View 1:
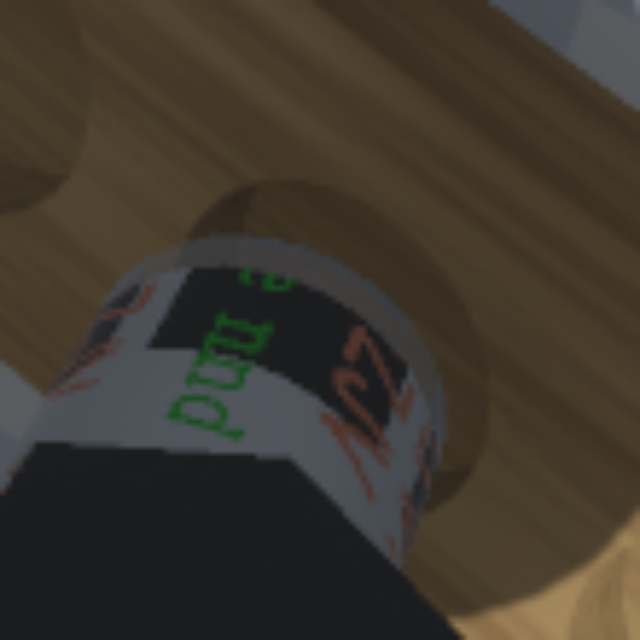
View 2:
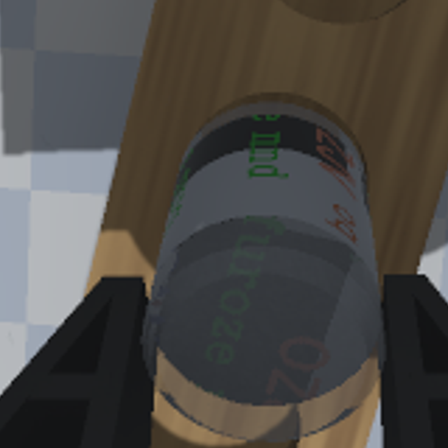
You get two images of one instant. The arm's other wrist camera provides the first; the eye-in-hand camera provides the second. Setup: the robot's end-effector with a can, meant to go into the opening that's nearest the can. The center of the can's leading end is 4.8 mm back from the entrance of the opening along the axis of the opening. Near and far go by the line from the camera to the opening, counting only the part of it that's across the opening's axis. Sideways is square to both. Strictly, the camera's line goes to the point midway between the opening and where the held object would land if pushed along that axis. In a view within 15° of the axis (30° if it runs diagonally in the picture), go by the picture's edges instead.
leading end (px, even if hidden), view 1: (270, 380)
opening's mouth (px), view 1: (322, 356)
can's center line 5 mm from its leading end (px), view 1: (251, 420)
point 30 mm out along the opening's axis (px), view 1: (59, 553)
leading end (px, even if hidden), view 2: (271, 181)
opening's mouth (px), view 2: (274, 185)
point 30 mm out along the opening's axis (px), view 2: (272, 223)
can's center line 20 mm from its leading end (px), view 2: (267, 257)
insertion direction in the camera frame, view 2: [0.03, -0.15, 0.99]
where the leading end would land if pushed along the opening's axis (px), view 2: (272, 176)
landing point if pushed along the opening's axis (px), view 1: (307, 352)
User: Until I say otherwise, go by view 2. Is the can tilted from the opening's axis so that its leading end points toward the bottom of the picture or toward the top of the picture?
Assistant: up
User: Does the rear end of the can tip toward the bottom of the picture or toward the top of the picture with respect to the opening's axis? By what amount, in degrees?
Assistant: 20 deg down
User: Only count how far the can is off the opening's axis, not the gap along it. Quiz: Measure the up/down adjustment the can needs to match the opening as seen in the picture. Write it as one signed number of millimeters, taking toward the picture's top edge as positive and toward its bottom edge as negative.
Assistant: -1.3 mm
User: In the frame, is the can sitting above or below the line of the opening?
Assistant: Above
